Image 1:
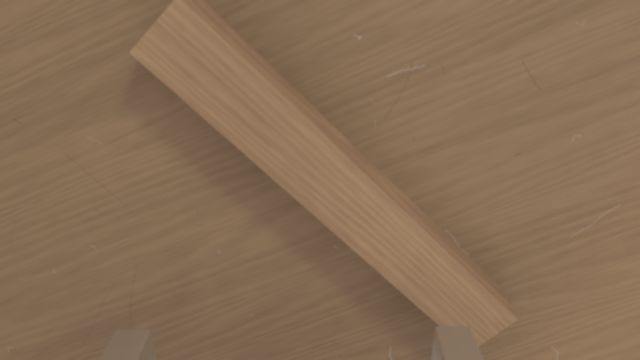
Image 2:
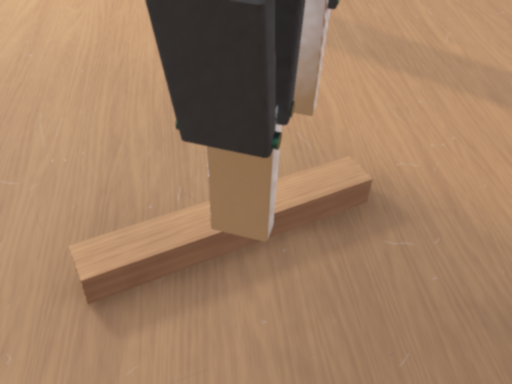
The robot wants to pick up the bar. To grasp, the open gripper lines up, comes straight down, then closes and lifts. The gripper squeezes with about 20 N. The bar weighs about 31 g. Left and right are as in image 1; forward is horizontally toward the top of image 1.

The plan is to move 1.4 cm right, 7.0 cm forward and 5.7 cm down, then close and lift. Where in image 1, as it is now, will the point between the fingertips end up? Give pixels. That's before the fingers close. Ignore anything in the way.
(348, 29)

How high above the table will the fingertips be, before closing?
0.6 cm

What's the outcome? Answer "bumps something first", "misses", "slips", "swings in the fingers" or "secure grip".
bumps something first

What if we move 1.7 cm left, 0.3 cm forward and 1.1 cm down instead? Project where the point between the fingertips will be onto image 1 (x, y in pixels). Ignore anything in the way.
(230, 320)

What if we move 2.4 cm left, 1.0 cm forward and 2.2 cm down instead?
(210, 272)
